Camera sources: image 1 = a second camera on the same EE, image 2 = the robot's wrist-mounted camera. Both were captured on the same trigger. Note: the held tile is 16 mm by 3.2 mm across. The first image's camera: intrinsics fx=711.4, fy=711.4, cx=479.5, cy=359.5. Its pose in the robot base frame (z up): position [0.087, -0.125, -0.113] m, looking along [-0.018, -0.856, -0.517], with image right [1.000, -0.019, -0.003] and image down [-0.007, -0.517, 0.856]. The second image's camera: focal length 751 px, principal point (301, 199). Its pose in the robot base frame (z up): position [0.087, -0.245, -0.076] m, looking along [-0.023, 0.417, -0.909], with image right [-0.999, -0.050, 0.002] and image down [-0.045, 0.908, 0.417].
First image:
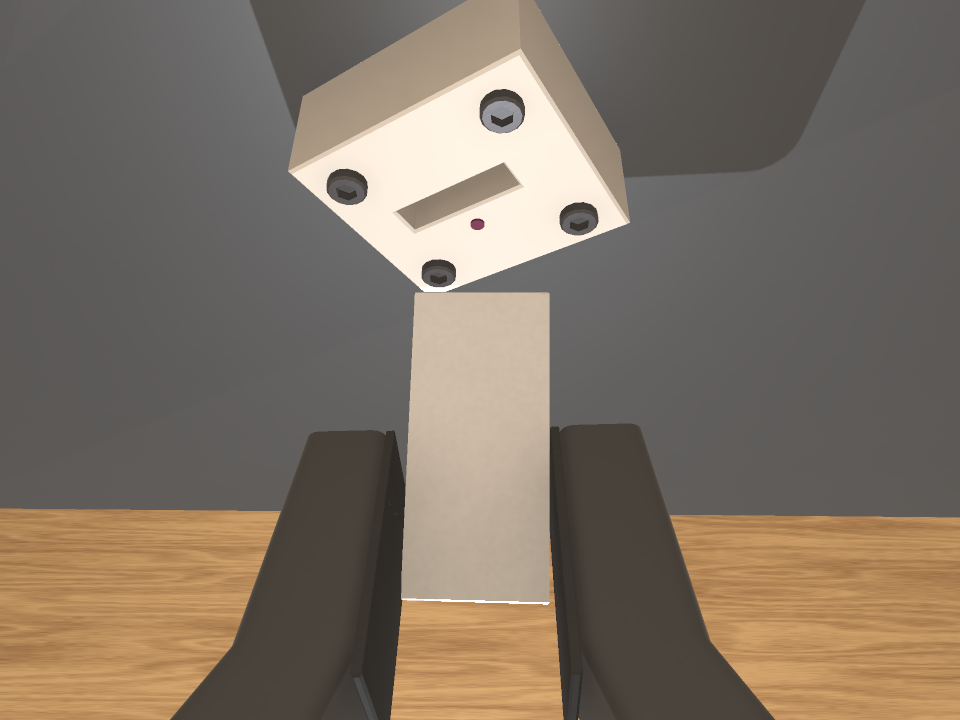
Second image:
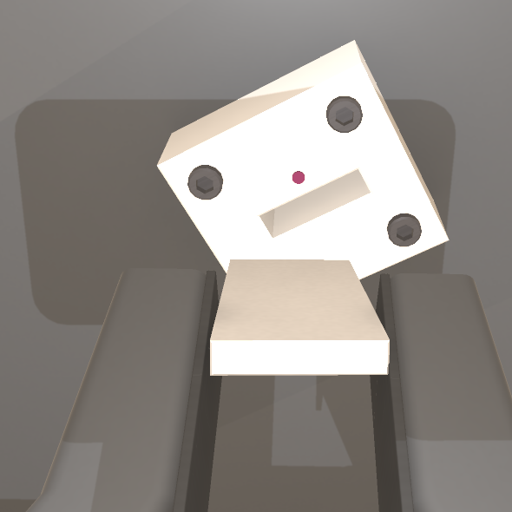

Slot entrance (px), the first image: (456, 200)
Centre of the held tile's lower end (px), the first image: (482, 295)
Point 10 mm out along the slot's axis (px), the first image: (455, 257)
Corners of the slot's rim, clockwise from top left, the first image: (395, 213), (503, 164), (520, 186), (414, 231)
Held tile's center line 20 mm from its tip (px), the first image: (478, 462)
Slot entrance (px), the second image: (314, 205)
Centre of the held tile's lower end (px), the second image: (289, 271)
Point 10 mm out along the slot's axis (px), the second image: (315, 235)
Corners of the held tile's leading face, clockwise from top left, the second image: (230, 259), (348, 259), (348, 282), (230, 282)
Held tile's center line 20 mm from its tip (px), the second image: (294, 311)
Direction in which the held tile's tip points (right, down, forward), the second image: [-0.04, -0.13, 0.99]
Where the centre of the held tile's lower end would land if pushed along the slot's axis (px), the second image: (291, 214)
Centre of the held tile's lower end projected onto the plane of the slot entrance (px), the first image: (482, 190)
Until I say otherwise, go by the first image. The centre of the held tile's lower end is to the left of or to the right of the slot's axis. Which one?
Right
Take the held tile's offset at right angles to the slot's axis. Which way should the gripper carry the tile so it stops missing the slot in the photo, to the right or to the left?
It should carry it to the left.
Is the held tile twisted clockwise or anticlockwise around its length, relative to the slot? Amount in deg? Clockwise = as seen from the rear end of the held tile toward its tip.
28° clockwise
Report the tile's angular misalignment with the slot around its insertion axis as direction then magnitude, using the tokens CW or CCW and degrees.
CW 28
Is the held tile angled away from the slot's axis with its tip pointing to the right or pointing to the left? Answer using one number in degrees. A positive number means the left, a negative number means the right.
-1
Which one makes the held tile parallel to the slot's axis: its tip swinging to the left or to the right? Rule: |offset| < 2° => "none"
none
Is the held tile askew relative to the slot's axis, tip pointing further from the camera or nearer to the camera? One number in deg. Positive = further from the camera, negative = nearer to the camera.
-17
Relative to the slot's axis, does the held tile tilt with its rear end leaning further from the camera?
Yes
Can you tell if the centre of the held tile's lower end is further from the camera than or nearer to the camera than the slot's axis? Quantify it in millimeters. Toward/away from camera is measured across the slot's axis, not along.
1.9 mm nearer
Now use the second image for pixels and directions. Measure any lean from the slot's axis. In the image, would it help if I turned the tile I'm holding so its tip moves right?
Yes
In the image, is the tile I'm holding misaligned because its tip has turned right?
No
